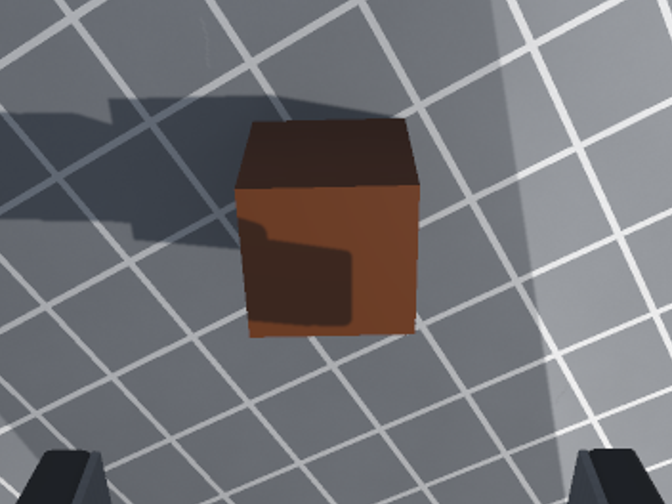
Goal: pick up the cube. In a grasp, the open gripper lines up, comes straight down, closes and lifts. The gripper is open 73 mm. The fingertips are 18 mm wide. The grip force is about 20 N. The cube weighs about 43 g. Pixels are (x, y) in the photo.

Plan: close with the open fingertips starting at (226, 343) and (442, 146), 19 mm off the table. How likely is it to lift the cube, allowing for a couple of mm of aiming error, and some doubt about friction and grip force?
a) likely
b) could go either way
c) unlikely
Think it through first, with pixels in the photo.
Way in: clear.
The fingers overlap it by 17 mm from their tips.
Width at the pads: 51 mm
Once gripped, the pads press on it head-on.
Weight: about 43 g
Center of mass: (330, 223), 4 mm horizontally from the middle of where it's gripped
The pads can hold that.
Answer: a
